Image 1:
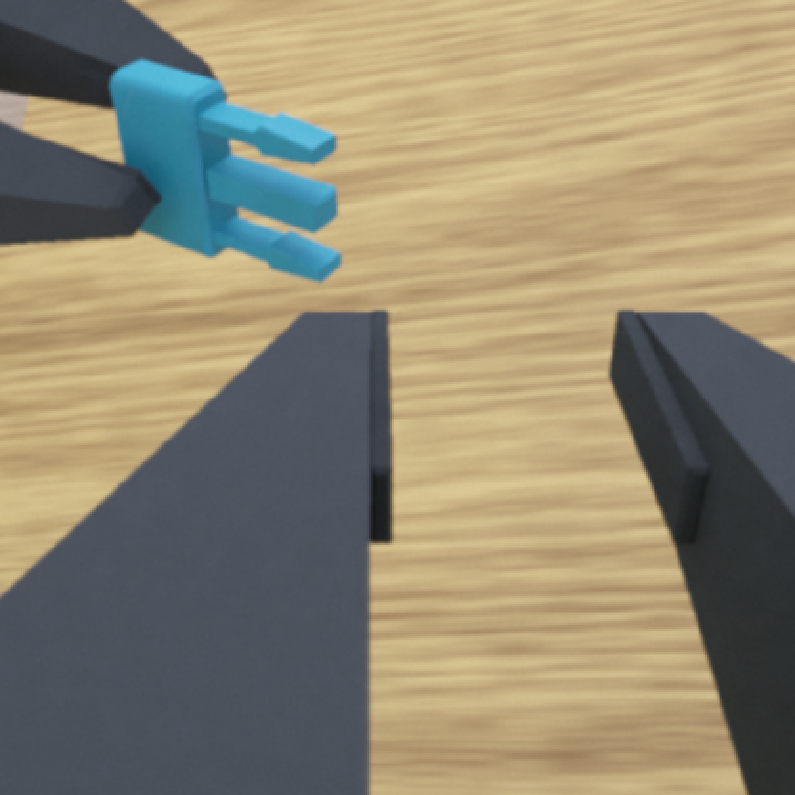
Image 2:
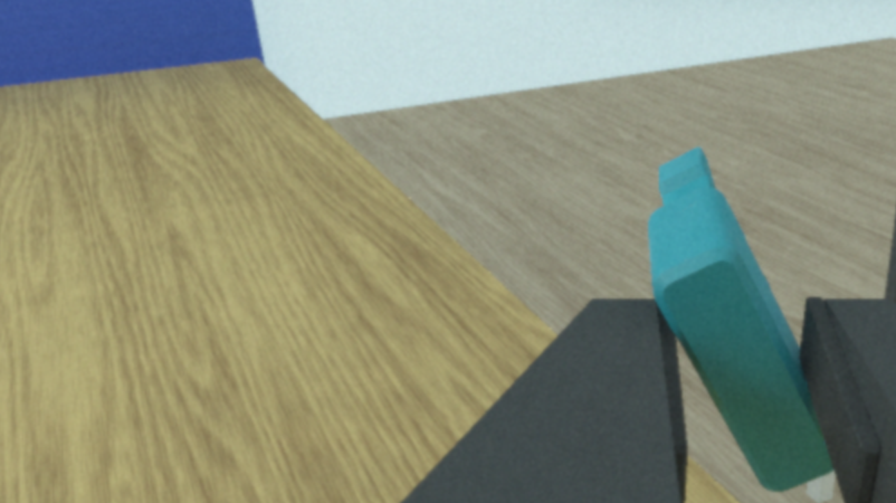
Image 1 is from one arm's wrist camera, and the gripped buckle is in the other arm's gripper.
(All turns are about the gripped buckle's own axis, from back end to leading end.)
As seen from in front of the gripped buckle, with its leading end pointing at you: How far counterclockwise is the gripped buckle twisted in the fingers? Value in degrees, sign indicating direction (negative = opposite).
-27.9
